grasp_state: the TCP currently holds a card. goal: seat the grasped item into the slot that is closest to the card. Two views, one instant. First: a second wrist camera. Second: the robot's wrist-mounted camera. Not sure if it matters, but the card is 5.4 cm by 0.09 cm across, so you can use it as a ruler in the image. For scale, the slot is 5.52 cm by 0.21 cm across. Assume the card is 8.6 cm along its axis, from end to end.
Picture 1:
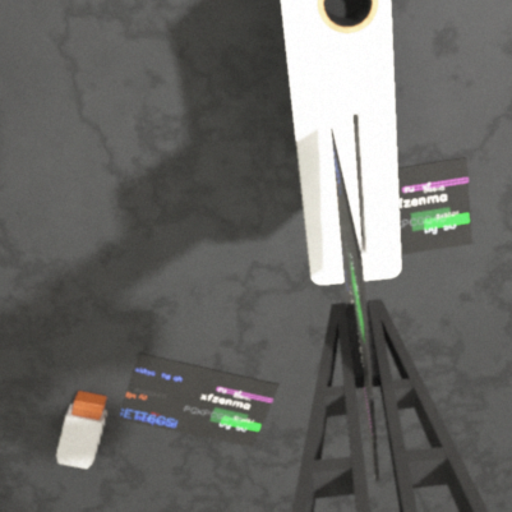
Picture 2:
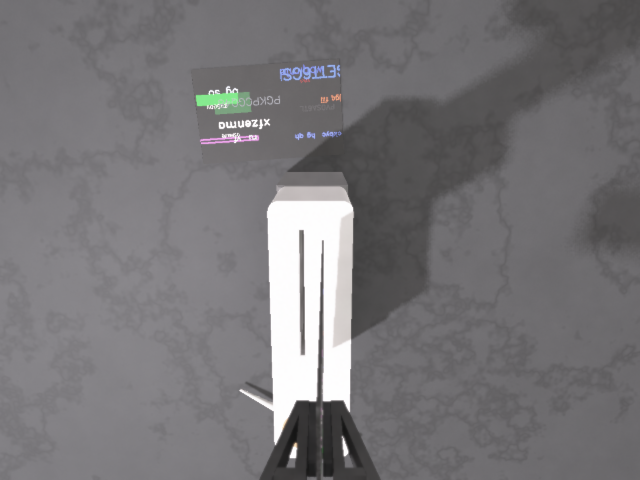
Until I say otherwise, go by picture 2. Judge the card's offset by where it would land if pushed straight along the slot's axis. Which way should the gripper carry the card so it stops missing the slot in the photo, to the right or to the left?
It should carry it to the left.
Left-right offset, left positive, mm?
-8 mm
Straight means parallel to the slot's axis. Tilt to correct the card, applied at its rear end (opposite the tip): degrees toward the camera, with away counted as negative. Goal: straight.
6°
